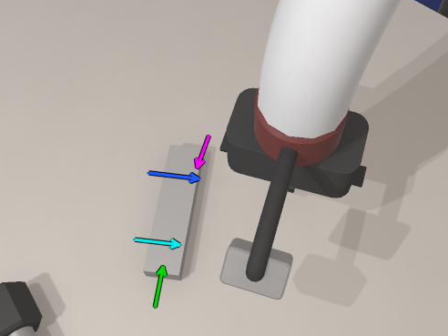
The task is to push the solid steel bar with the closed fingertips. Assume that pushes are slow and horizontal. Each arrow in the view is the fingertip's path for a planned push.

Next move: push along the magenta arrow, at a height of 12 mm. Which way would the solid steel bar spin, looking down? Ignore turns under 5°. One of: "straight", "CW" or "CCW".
straight
